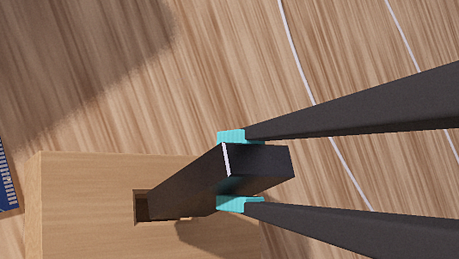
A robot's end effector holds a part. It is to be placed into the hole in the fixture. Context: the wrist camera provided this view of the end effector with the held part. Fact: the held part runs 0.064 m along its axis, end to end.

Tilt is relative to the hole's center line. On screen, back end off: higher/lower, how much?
Higher, 11°
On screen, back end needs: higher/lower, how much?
Lower, 11°
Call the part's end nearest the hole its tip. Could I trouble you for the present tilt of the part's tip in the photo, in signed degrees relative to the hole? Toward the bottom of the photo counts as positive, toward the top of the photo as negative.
+11°
